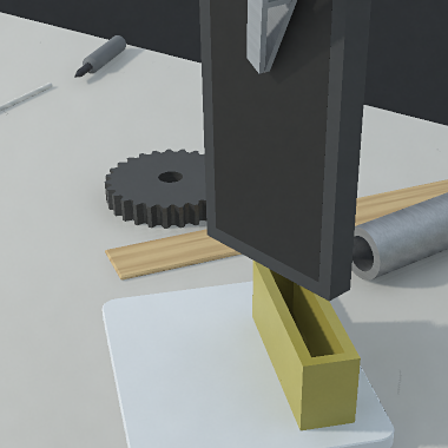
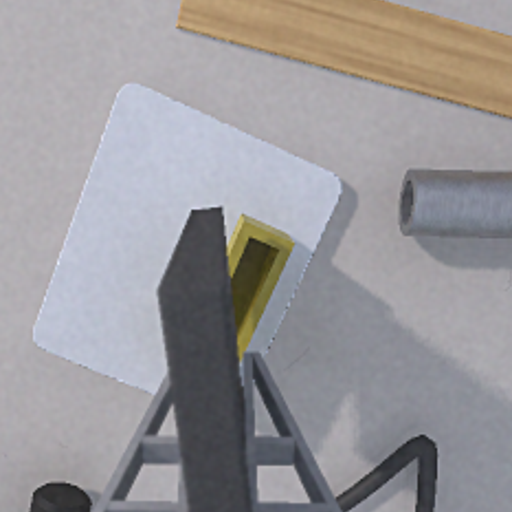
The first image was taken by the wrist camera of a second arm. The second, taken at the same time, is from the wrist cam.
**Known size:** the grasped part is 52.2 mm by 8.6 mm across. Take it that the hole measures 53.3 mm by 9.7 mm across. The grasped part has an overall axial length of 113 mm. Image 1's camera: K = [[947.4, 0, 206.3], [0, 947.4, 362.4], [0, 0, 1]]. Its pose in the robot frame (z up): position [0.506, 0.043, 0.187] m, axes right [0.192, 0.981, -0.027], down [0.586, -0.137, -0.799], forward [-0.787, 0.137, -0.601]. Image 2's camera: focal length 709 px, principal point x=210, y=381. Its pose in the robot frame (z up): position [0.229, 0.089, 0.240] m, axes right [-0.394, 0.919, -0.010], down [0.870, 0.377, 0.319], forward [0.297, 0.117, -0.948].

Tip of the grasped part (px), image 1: x=275, y=263
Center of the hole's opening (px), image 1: x=302, y=303
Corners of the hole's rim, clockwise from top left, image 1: x=265, y=261, x=294, y=257, x=345, y=352, x=311, y=357
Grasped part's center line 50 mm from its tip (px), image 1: x=277, y=102
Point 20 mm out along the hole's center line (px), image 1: x=304, y=246
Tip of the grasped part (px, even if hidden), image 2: x=217, y=301
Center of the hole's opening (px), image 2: x=228, y=324
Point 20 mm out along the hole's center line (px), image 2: x=229, y=341
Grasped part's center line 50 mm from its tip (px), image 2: x=217, y=349
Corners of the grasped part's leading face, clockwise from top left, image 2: x=194, y=212, x=220, y=209, x=239, y=383, x=215, y=386
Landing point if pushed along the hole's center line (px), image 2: x=217, y=293
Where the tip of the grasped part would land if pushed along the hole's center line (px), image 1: x=274, y=293

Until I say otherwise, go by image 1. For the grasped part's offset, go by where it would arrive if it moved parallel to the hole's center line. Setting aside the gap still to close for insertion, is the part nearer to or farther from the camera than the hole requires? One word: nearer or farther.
farther

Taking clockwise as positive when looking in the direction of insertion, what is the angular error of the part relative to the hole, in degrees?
-30°

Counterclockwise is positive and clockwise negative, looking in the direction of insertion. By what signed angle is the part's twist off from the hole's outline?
+30°

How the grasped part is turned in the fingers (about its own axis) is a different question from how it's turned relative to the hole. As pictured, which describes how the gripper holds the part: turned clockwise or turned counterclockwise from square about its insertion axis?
It's held turned counterclockwise from square.

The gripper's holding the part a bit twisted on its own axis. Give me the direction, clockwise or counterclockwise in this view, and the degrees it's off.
Counterclockwise, 7°
